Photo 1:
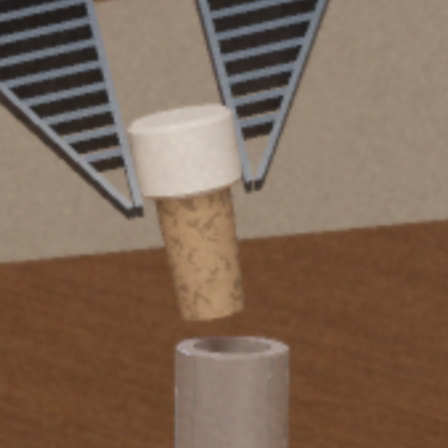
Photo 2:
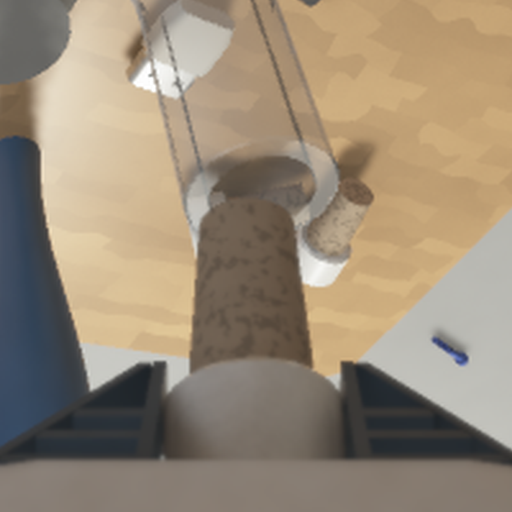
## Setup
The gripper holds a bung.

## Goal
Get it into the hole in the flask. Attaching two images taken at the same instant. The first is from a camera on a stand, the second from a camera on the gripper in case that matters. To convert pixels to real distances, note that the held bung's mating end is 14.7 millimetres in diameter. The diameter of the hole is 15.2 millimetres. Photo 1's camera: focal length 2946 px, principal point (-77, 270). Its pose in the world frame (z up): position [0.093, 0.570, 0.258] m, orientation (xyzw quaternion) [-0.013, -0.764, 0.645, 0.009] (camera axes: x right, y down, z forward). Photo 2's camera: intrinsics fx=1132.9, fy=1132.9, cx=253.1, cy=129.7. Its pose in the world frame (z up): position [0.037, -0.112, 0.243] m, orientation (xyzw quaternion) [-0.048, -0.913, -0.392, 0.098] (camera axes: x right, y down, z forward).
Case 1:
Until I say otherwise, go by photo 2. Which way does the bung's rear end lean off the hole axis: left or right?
left

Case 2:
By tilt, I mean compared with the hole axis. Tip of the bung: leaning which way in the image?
Right

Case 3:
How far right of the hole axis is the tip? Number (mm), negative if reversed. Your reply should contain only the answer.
-3

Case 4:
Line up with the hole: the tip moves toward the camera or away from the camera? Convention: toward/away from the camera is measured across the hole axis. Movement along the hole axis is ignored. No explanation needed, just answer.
away

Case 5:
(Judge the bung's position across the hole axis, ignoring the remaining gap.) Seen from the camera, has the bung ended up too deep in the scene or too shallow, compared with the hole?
Too shallow
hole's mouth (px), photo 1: (232, 346)
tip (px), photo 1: (213, 311)
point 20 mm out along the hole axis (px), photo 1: (234, 245)
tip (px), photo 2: (246, 228)
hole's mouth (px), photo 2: (262, 194)
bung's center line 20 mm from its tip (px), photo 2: (251, 362)
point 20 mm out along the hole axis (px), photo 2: (298, 313)
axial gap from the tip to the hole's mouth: 7 mm
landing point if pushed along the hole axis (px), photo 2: (236, 190)
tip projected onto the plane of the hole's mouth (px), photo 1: (212, 344)
